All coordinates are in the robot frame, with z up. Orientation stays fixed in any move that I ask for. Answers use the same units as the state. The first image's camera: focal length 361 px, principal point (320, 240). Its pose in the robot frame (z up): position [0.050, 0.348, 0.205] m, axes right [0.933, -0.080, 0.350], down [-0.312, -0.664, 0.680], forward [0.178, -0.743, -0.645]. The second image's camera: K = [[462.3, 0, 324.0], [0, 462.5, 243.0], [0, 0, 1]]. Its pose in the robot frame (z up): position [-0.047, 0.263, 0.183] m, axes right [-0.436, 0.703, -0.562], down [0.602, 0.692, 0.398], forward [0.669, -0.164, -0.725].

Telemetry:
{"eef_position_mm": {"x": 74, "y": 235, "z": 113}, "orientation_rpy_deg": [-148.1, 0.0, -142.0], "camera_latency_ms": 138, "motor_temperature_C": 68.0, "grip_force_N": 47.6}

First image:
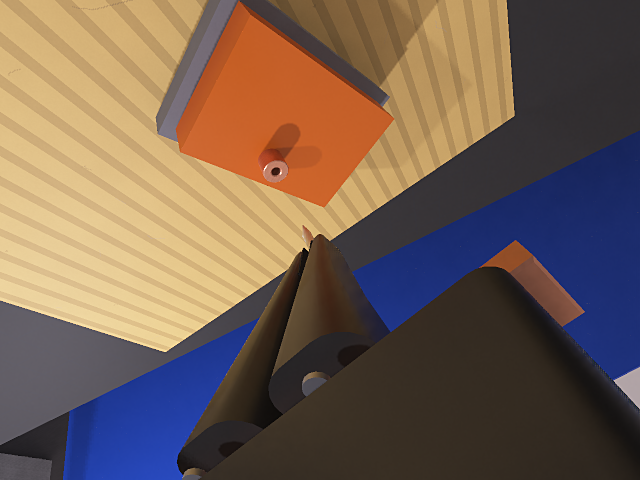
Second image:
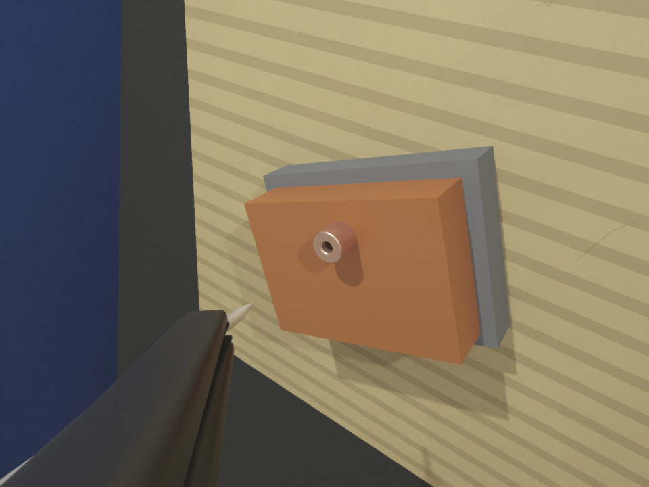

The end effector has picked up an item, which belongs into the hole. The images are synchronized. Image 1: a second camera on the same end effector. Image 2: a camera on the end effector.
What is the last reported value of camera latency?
138 ms
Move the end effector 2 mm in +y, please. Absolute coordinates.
{"x": 74, "y": 237, "z": 113}
